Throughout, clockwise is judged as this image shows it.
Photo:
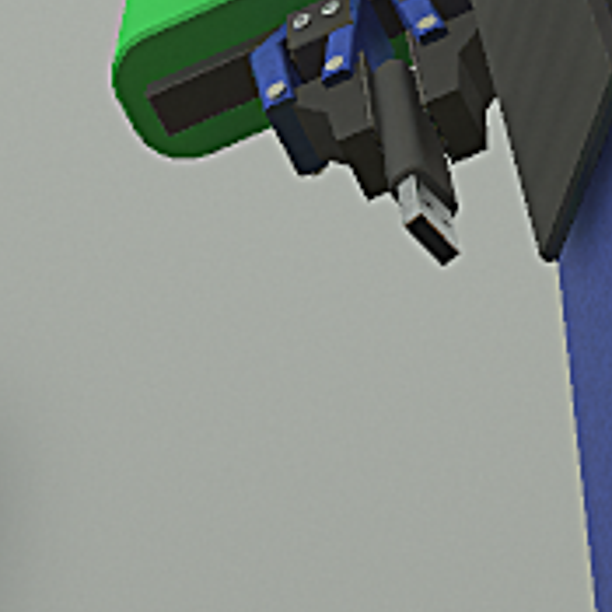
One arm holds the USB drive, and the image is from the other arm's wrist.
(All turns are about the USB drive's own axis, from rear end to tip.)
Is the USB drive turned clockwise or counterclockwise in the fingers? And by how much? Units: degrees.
15 degrees counterclockwise
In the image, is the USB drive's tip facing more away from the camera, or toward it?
Toward
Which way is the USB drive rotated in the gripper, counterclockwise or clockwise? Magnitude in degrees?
15 degrees counterclockwise
